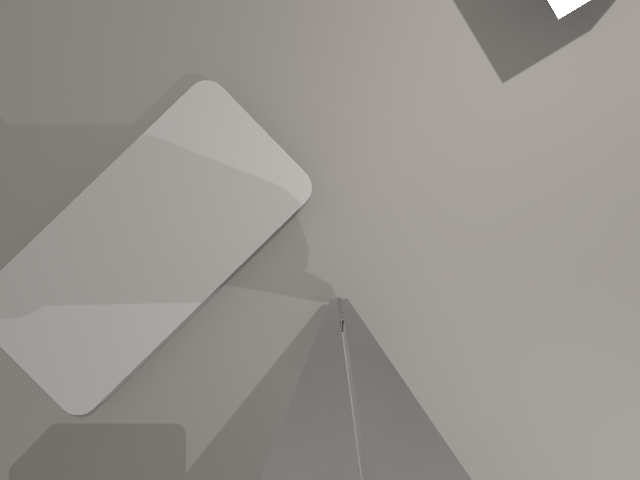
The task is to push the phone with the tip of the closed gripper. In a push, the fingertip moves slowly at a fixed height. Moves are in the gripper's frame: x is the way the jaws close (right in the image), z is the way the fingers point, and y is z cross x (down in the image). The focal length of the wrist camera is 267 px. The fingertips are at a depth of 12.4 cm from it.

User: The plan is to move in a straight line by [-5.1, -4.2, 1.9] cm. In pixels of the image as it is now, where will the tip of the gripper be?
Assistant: [227, 205]

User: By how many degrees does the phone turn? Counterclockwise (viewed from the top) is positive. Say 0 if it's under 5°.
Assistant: 16
